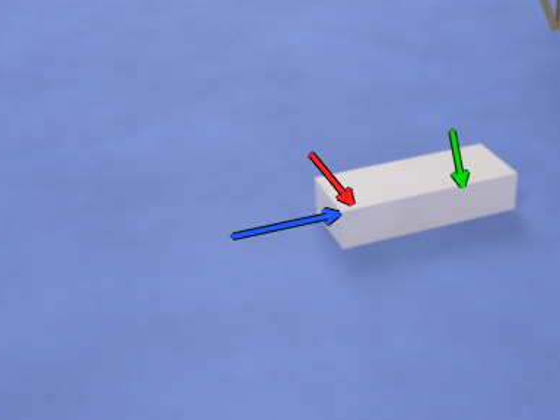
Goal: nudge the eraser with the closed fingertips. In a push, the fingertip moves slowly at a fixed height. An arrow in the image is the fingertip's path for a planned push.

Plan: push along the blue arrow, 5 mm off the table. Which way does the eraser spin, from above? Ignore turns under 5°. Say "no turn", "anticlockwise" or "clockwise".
no turn
